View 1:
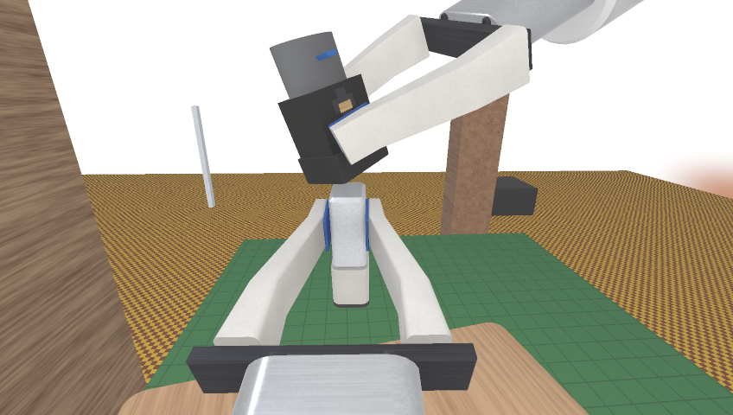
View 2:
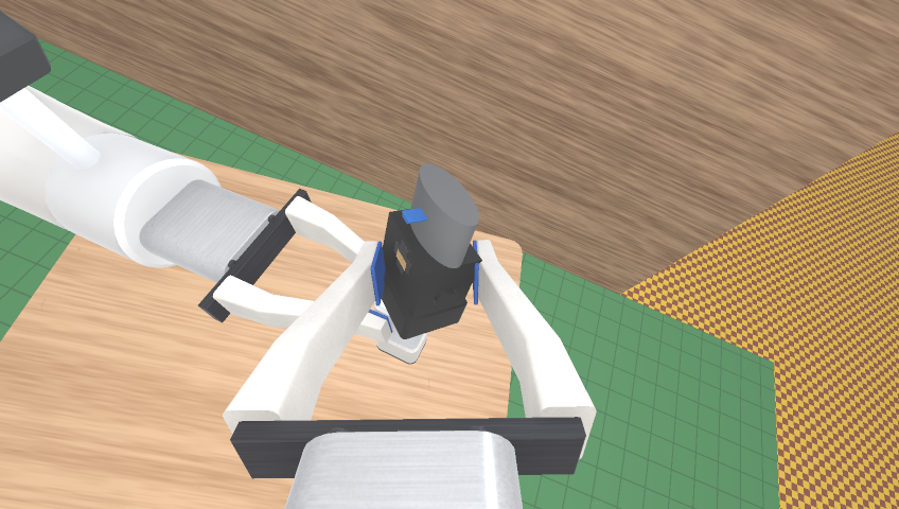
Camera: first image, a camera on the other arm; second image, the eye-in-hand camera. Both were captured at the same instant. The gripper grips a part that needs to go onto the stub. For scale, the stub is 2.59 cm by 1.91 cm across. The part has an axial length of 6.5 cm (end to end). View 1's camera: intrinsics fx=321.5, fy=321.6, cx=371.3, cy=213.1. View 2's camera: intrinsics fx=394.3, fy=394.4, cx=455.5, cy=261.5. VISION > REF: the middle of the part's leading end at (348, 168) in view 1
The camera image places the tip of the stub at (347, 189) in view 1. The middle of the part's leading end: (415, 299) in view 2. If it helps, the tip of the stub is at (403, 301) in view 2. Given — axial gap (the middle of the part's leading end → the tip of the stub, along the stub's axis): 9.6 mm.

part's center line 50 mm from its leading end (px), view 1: (314, 73)
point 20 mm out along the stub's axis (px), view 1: (346, 153)
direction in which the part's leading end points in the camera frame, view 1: [0.30, 0.86, 0.41]
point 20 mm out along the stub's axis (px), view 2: (404, 284)
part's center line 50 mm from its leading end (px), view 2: (439, 222)
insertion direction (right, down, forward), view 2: [-0.13, 0.47, 0.87]
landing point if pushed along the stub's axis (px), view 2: (414, 307)
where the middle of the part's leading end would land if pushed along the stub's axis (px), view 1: (349, 185)
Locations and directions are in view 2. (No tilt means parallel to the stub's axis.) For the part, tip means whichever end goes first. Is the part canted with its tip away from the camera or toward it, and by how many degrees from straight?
Tip toward the camera, 15°
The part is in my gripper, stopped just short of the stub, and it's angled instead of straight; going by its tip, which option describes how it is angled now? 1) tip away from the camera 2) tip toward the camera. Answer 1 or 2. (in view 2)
2
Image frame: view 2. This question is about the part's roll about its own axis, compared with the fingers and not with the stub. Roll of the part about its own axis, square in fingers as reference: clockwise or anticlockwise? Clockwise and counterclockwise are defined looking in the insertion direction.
anticlockwise
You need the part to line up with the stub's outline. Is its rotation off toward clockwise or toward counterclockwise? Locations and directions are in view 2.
It's off toward clockwise.
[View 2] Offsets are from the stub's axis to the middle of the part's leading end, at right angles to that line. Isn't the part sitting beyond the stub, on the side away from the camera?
No
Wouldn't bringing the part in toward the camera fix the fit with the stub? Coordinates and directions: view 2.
No
